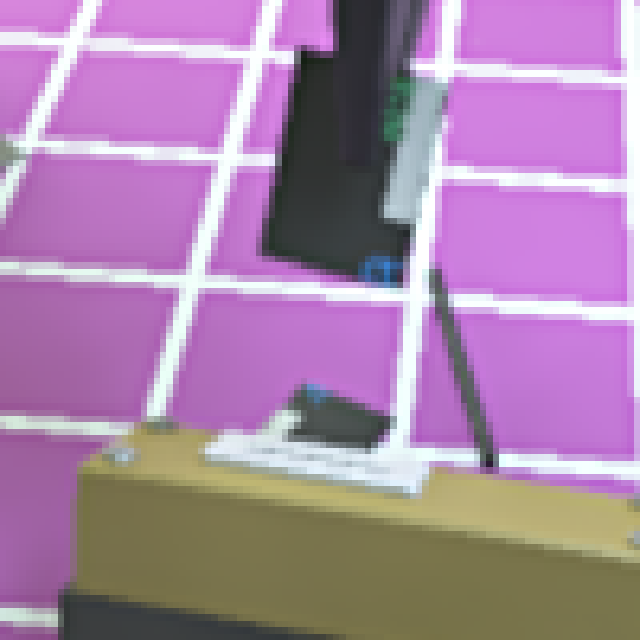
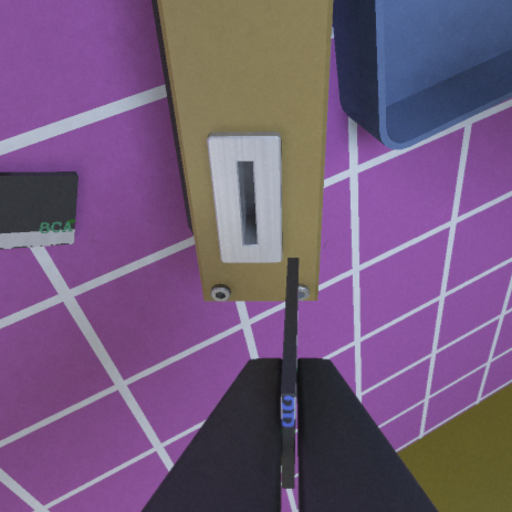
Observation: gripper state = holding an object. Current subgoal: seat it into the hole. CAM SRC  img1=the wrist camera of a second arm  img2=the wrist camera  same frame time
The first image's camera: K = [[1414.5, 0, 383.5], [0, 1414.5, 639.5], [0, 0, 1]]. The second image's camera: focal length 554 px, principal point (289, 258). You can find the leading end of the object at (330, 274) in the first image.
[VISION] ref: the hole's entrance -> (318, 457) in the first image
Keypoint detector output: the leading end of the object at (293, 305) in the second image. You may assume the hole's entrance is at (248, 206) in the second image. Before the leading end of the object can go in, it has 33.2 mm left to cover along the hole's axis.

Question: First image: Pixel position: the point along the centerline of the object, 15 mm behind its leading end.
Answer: (350, 178)
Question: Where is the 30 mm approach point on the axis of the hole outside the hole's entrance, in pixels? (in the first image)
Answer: (335, 284)
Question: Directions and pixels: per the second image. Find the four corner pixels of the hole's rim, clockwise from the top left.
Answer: (237, 162), (252, 161), (257, 245), (243, 245)
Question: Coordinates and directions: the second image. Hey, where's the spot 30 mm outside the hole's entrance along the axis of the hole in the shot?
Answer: (241, 297)
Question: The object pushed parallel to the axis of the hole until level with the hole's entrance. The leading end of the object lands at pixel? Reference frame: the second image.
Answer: (291, 203)
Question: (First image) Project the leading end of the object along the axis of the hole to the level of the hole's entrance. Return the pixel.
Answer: (310, 474)
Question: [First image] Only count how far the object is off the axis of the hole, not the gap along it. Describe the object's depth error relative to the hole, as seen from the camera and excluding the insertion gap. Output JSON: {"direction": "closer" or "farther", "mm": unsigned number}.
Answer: {"direction": "closer", "mm": 10}
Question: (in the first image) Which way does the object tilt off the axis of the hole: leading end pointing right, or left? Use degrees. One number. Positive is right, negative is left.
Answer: -6
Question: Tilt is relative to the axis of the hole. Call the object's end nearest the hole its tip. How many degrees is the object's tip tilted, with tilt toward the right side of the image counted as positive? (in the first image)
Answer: -6°
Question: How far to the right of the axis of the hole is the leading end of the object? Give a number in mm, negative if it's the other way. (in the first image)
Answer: -1
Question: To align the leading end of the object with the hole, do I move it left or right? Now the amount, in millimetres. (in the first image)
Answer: right, 1 mm
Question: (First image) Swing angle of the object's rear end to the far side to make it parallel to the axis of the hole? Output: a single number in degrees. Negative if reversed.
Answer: -1
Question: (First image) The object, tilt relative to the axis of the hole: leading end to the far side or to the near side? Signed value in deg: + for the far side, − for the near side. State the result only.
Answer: -1
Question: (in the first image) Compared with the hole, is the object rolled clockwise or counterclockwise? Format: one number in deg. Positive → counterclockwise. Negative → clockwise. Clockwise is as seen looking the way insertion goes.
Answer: 0
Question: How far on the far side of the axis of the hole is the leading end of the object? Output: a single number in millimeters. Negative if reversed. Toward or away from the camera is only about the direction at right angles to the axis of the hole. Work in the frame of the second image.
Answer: -1
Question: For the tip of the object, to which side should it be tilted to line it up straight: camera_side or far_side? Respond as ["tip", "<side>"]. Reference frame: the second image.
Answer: ["tip", "camera_side"]
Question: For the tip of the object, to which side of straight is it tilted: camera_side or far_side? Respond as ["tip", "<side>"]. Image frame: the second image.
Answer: ["tip", "far_side"]
